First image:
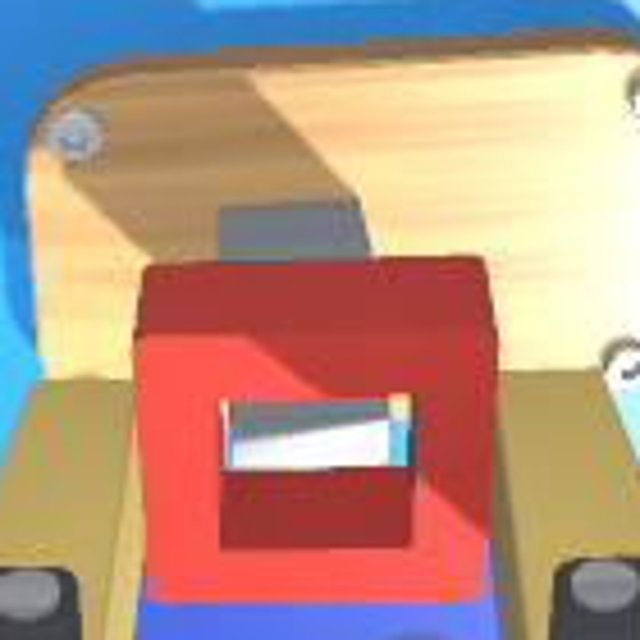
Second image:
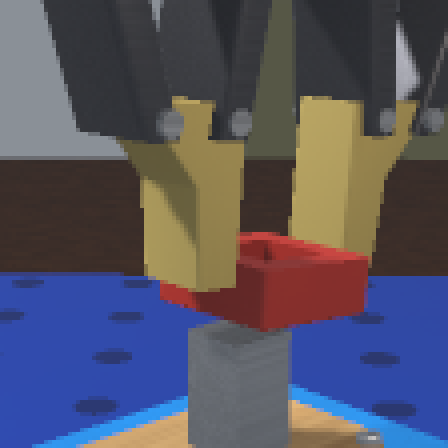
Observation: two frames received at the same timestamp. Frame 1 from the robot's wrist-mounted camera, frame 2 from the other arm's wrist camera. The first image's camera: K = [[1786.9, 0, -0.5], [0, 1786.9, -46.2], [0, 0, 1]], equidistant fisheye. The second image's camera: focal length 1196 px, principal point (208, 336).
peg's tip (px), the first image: (312, 406)
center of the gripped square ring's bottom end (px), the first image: (315, 395)
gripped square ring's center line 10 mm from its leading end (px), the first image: (316, 470)
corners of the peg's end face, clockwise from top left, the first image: (231, 347), (393, 336), (387, 462), (233, 472)
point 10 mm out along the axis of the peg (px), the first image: (323, 477)
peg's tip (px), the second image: (239, 330)
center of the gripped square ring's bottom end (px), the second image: (261, 306)
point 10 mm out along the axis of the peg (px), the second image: (239, 280)
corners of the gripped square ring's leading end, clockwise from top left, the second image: (156, 298), (260, 283), (367, 313), (262, 332)
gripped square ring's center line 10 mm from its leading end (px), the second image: (265, 253)
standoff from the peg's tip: 6.1 mm
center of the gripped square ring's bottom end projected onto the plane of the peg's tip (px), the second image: (261, 336)
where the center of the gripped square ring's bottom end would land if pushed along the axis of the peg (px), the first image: (308, 354)

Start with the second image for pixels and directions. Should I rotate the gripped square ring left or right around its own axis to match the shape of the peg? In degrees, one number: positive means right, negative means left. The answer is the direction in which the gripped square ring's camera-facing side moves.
-1

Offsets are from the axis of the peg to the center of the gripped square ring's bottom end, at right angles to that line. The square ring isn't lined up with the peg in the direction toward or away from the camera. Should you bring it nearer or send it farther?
Farther

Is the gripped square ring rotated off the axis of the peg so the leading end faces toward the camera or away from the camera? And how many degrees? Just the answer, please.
toward, 4 degrees

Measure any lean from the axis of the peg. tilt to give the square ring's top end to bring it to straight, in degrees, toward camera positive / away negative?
+4°

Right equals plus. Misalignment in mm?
4.3 mm

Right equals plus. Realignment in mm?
-4.3 mm
